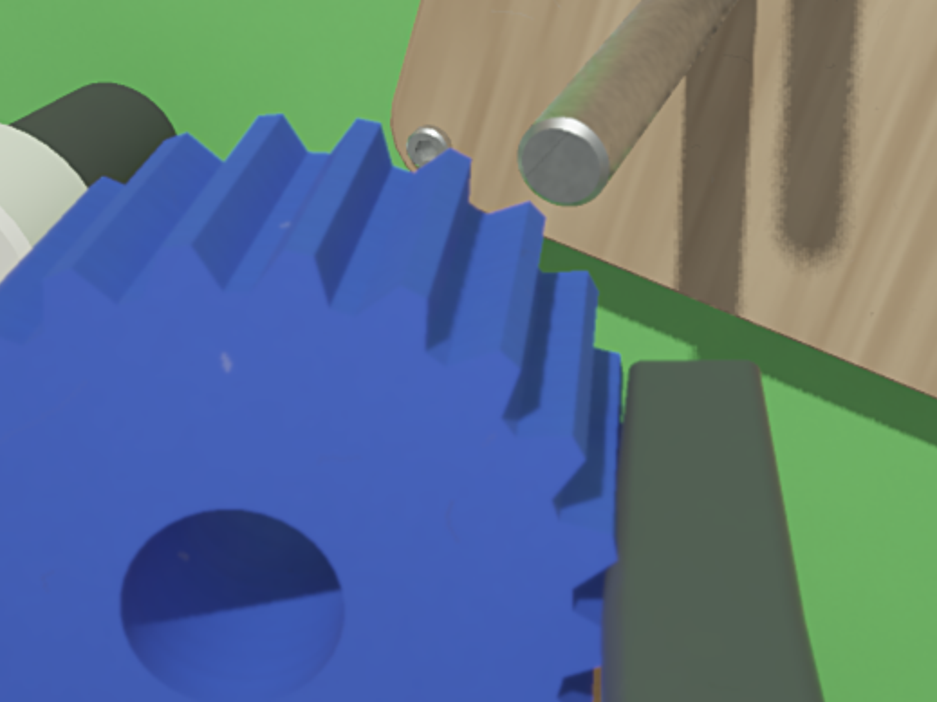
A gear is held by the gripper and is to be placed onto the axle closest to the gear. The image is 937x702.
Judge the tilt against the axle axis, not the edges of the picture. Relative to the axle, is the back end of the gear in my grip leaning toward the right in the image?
Yes
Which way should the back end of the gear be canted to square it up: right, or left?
It should be canted left.
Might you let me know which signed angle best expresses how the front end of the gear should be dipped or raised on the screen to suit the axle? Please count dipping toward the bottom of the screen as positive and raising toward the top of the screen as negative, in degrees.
-6°
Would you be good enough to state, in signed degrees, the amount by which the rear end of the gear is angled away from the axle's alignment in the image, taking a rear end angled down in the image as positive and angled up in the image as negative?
-6°
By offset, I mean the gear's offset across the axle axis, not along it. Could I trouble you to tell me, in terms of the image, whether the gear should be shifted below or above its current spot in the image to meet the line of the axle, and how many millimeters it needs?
Below, 3.6 mm
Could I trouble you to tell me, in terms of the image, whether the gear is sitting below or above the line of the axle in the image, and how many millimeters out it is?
Above, 3.6 mm
